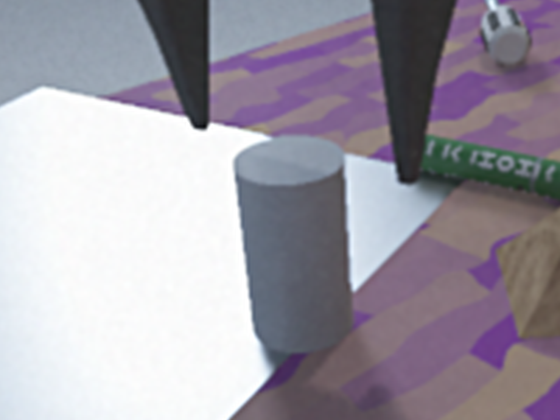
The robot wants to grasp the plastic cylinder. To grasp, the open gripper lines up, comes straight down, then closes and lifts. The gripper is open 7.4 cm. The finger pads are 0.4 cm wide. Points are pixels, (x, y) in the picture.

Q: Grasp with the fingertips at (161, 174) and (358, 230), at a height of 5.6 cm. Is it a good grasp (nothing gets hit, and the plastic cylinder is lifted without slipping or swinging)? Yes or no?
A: No
